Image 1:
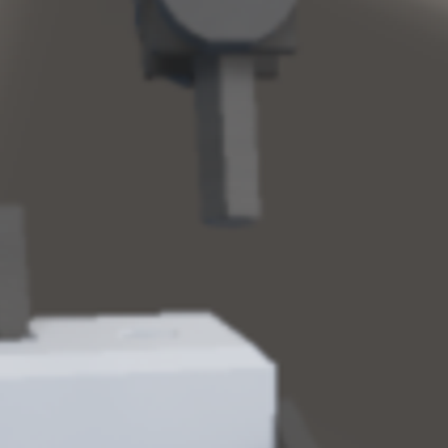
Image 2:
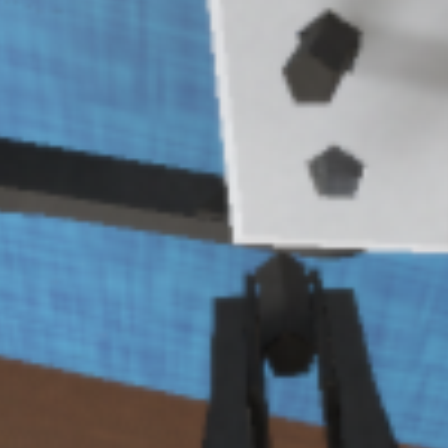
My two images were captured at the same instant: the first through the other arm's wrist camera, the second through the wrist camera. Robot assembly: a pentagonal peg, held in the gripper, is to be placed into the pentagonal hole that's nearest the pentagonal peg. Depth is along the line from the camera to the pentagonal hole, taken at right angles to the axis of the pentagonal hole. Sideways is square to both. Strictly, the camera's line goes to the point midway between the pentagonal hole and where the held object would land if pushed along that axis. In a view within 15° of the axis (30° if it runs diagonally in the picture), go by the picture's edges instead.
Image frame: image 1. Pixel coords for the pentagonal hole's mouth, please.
[149, 332]
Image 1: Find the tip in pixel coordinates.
[231, 223]
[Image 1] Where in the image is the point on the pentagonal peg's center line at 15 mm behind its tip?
[225, 108]
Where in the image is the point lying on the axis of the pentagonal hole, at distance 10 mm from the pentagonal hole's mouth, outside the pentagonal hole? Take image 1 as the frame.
[147, 261]
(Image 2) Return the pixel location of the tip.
[281, 273]
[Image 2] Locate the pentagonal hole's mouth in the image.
[336, 173]
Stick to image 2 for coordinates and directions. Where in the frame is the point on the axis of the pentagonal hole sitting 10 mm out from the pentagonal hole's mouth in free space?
[326, 197]
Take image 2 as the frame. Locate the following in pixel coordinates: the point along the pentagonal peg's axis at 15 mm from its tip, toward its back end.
[286, 317]
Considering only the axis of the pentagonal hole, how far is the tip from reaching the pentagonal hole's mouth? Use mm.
15.2 mm
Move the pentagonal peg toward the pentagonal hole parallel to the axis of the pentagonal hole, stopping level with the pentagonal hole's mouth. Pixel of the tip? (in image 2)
[299, 233]
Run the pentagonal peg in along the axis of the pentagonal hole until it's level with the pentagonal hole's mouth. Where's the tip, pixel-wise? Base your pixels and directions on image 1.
[231, 336]
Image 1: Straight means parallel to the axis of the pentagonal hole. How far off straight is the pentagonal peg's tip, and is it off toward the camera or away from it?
14°, toward the camera
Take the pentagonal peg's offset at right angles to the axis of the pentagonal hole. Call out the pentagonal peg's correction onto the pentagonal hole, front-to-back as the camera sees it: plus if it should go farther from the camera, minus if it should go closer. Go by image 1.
+5.1 mm
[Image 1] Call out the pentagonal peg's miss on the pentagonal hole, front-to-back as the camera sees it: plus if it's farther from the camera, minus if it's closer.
-5.1 mm
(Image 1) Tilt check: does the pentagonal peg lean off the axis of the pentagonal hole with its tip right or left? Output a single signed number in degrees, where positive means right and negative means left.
2
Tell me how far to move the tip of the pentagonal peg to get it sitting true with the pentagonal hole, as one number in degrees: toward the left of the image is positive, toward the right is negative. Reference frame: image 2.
-12°
